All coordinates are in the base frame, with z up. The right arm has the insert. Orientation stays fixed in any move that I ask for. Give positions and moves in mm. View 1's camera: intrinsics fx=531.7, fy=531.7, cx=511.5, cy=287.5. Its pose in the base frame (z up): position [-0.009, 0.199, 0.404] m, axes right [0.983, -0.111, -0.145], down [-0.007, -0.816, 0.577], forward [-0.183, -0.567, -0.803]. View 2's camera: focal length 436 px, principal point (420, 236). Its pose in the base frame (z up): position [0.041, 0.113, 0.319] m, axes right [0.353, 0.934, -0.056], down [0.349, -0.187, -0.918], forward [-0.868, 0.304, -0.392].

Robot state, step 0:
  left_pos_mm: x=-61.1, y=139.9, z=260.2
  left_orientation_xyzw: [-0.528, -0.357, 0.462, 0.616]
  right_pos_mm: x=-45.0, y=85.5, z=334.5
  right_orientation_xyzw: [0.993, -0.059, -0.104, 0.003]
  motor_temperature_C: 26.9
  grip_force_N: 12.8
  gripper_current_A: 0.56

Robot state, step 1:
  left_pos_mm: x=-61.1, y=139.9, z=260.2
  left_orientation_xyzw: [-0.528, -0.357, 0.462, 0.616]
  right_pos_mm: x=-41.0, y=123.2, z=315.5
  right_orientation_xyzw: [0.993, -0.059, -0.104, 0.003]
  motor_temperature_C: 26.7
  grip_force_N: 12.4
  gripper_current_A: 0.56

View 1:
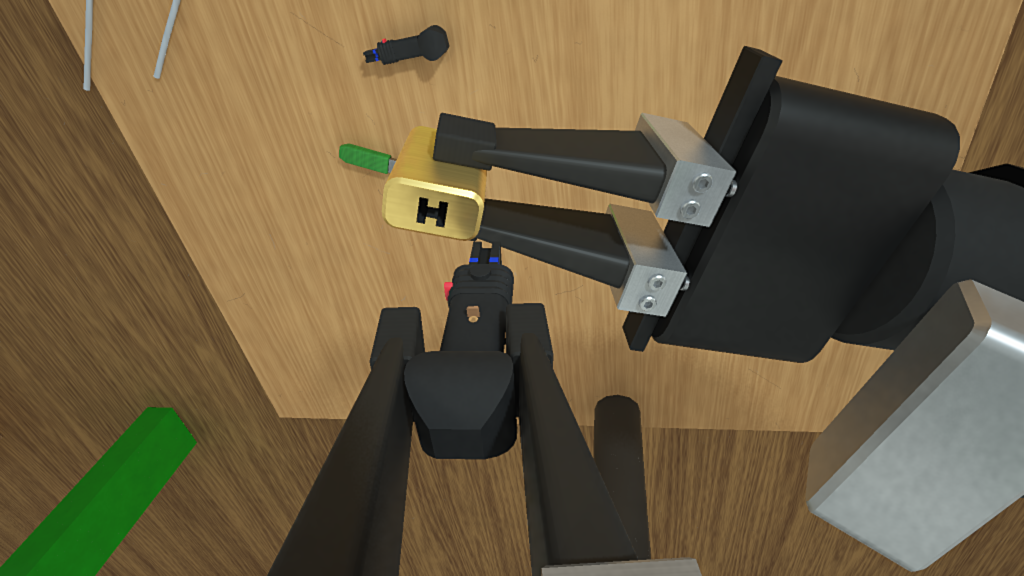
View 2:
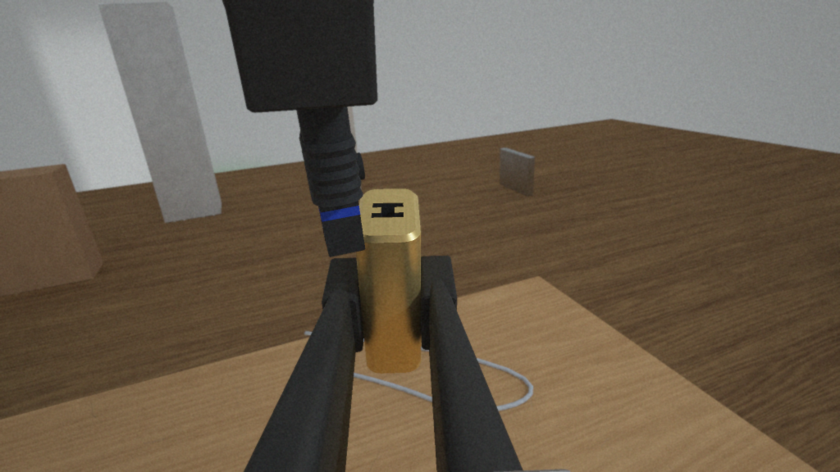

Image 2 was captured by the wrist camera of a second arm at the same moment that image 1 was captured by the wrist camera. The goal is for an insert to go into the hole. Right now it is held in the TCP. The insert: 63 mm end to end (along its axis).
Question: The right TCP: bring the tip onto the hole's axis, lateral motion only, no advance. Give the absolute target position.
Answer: x=-53.8, y=136.5, z=317.4
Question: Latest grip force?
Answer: 12.4 N
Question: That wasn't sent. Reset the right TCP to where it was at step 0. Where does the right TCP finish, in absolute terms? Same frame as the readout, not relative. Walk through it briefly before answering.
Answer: Now at x=-41.0, y=123.2, z=315.5
Move by x=-4.0, y=-37.7, z=19.0
x: -41.0 - 4.0 = -45.0
y: 123.2 - 37.7 = 85.5
z: 315.5 + 19.0 = 334.5
Answer: x=-45.0, y=85.5, z=334.5
